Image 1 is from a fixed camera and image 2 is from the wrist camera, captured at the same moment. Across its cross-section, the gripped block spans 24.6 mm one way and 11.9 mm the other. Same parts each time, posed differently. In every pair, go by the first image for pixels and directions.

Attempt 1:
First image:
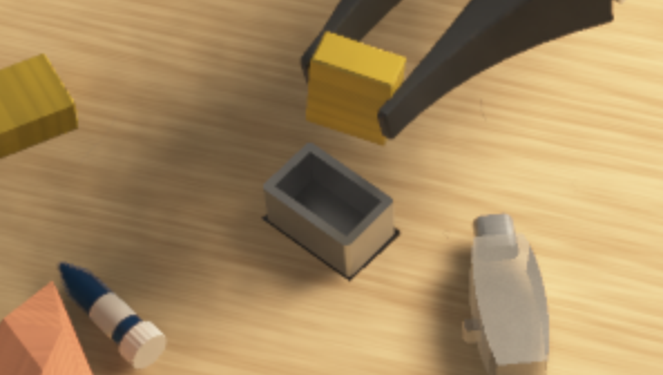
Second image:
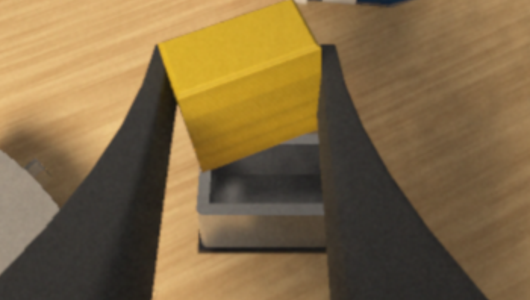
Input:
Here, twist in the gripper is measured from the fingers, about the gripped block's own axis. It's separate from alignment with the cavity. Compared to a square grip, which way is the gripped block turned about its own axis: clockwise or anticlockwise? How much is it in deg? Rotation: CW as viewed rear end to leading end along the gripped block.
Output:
21° anticlockwise
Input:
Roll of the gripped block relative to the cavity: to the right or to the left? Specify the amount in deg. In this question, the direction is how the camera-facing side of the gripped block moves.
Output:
21° right
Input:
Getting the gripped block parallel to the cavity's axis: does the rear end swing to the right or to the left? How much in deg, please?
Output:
6° left
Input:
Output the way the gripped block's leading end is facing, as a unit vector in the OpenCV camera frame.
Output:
[-0.07, 0.55, 0.83]

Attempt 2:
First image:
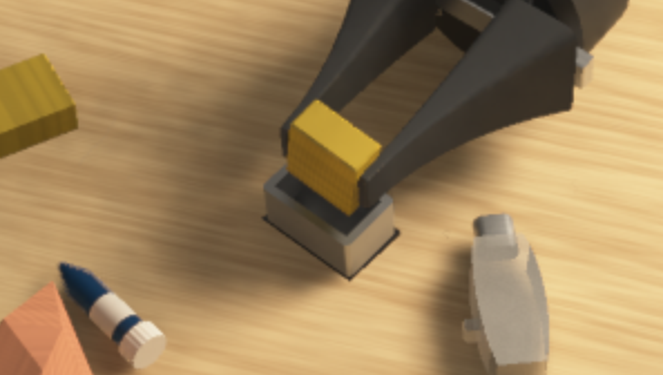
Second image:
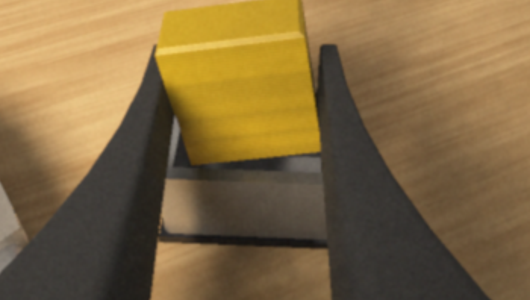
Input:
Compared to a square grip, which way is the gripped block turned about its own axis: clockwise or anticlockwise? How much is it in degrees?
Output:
0°
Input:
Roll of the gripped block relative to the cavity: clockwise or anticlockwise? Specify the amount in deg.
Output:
3° anticlockwise
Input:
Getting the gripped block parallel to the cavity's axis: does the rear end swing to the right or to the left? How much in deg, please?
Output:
6° left
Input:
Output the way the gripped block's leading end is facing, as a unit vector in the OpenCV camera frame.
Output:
[-0.07, 0.43, 0.90]
